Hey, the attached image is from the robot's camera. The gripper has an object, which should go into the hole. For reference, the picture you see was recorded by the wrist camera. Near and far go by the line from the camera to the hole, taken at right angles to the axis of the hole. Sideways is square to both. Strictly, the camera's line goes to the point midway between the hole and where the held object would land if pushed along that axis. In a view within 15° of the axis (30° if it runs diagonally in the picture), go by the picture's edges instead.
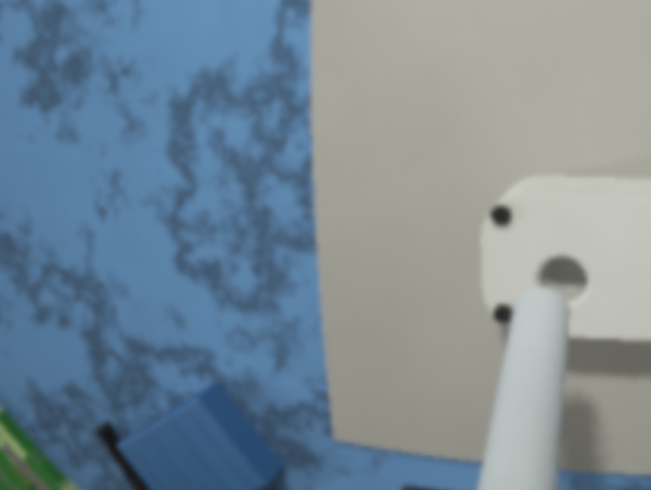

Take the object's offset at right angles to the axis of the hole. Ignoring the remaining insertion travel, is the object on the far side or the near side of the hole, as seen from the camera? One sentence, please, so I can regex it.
It is on the near side.

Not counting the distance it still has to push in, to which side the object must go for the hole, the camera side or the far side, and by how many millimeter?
To the far side, 4.1 mm.

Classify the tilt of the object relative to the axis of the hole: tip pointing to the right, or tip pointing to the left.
Left

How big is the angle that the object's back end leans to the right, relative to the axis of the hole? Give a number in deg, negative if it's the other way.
+8

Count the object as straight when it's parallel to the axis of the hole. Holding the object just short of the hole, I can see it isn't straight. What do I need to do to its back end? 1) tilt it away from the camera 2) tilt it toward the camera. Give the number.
2

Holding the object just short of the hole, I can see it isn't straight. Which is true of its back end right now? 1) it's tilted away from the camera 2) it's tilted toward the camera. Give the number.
1

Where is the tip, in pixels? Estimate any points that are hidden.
[542, 311]

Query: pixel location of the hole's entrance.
[562, 281]

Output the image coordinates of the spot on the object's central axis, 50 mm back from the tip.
[522, 456]

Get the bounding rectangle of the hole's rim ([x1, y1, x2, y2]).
[538, 258, 586, 303]

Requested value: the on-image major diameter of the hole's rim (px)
49 px

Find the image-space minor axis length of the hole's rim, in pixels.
44 px

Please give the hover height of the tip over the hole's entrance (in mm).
31.3 mm

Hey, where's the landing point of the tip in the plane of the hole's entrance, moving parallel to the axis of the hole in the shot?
[563, 265]
